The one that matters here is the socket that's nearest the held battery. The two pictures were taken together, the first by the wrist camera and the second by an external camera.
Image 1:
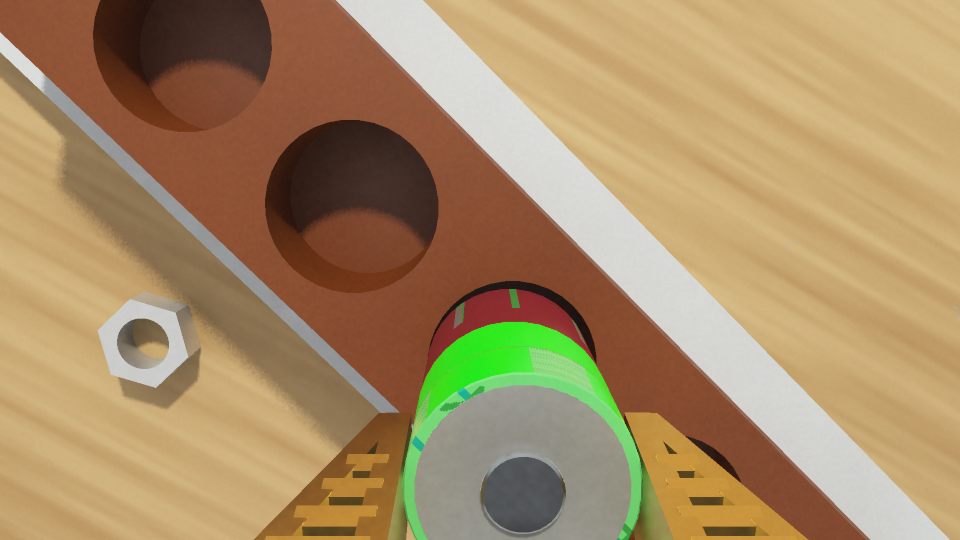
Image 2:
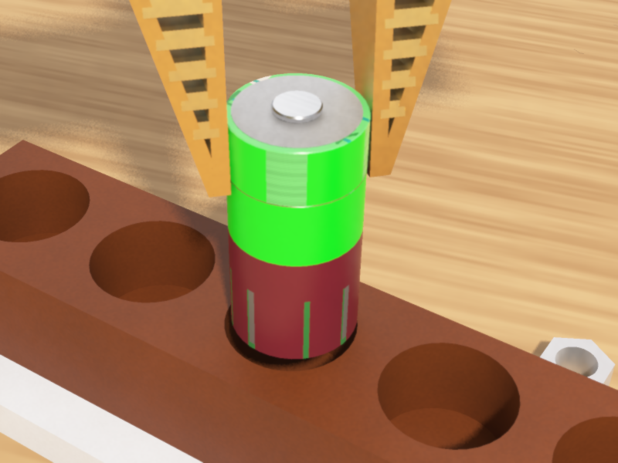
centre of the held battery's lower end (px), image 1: [508, 367]
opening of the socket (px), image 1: [512, 364]
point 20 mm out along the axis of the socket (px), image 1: [516, 400]
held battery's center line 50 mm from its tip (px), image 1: [522, 490]
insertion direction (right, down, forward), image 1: [0.00, -0.16, 0.99]
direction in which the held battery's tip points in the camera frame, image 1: [0.00, -0.16, 0.99]
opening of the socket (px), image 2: [291, 322]
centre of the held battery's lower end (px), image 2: [294, 314]
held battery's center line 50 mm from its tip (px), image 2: [297, 109]
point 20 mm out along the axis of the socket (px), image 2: [291, 248]
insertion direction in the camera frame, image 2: [-0.02, 0.78, 0.63]
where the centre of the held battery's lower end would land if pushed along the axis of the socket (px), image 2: [294, 321]
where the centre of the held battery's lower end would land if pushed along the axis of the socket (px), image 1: [507, 364]
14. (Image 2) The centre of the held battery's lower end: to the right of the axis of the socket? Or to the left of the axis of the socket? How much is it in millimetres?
right, 0.7 mm
